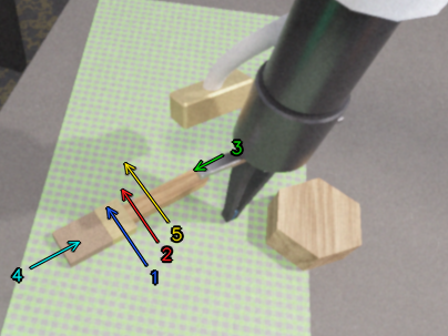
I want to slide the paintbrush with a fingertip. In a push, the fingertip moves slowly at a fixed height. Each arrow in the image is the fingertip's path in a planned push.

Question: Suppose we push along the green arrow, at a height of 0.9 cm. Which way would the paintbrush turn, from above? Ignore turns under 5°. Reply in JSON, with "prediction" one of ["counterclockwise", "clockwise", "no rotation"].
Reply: {"prediction": "no rotation"}
